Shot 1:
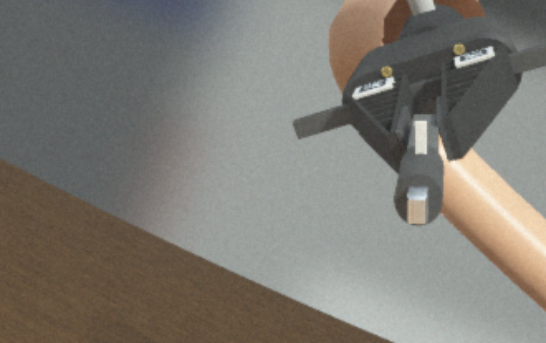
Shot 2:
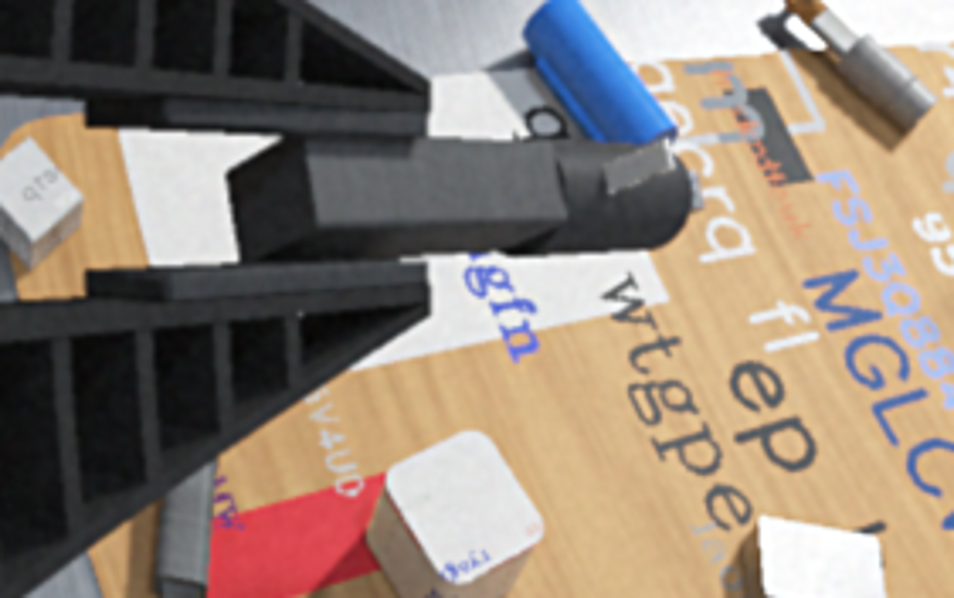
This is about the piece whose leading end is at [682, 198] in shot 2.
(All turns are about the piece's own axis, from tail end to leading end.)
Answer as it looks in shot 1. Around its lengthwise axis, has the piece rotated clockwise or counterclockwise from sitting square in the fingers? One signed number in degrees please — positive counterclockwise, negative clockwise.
-16.8
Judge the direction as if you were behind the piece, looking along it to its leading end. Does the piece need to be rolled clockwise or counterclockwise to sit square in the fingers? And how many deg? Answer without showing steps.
16.8° clockwise
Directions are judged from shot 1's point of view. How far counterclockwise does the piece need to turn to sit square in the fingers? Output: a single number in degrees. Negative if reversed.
16.8
